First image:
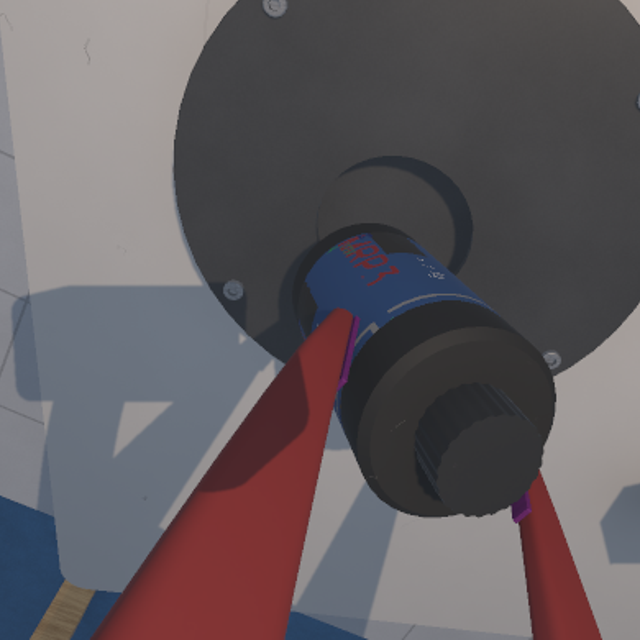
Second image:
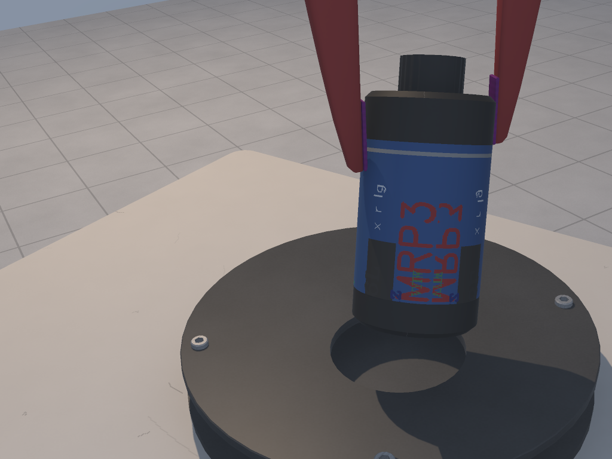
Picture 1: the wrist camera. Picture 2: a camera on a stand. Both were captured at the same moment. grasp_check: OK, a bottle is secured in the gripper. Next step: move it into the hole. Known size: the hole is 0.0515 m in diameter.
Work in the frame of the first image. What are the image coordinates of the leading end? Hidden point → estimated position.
(362, 289)
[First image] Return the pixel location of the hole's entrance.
(394, 232)
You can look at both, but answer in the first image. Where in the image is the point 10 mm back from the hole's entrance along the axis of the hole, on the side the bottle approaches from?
(392, 244)
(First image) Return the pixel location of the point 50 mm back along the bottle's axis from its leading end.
(417, 365)
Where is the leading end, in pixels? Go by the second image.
(413, 321)
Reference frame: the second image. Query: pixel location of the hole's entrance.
(397, 346)
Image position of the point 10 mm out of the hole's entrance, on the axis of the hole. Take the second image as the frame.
(397, 325)
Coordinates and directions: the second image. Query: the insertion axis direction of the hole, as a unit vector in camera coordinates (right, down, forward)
[0.07, 0.87, 0.49]
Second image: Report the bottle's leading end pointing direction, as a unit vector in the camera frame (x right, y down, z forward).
[-0.05, 0.99, 0.15]
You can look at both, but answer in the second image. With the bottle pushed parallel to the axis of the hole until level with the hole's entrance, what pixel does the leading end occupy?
(413, 367)
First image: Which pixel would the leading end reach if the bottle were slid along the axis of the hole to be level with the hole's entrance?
(369, 261)
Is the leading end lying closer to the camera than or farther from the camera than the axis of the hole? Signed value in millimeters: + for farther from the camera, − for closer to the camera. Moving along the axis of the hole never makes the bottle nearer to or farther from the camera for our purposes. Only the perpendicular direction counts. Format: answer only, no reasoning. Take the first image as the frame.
12
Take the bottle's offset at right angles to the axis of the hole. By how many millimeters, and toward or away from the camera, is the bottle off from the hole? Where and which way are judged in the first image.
12 mm away from the camera.
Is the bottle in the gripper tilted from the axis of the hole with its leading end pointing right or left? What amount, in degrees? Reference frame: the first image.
Left, 19.5 degrees
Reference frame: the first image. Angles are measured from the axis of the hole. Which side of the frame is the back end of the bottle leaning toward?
Right
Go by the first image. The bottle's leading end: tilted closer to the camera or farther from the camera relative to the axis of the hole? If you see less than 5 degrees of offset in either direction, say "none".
Farther
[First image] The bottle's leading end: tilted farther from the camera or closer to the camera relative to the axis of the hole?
Farther
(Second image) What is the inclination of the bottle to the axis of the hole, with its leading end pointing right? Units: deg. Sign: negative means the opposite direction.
-4.4
